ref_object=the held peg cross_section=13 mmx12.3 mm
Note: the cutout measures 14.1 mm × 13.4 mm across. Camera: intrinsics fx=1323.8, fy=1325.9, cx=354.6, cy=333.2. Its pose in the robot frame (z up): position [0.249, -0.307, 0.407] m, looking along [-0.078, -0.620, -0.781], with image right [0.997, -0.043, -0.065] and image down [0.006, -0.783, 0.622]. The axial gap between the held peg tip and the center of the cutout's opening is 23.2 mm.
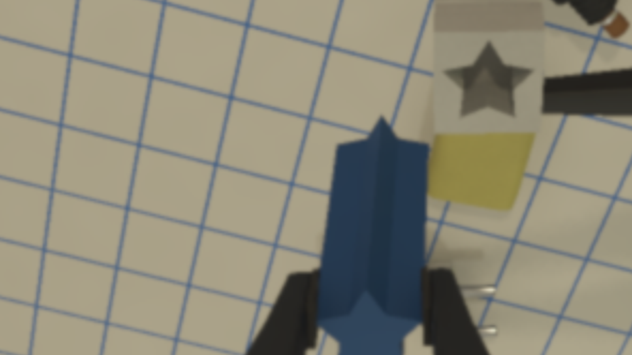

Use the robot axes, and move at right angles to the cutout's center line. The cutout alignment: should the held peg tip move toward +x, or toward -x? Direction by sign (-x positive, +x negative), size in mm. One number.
-15.1

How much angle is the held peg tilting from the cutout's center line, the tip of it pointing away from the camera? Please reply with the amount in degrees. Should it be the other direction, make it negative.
0

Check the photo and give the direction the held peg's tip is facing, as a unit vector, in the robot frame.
[0.00, 0.01, -1.00]

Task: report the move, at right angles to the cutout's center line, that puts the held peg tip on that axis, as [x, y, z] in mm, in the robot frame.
[15.1, -1.4, -0.1]

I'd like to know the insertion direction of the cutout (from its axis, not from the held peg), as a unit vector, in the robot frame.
[0.00, 0.02, -1.00]

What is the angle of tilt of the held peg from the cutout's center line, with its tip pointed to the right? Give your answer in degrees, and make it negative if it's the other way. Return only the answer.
0
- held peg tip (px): (383, 156)
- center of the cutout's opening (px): (488, 83)
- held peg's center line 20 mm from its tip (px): (376, 238)
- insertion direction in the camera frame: [0.06, -0.64, 0.77]
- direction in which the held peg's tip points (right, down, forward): [0.06, -0.63, 0.77]
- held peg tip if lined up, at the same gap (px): (490, 164)
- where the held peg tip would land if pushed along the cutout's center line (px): (389, 76)
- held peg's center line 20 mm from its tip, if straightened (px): (376, 239)
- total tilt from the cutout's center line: 0 degrees
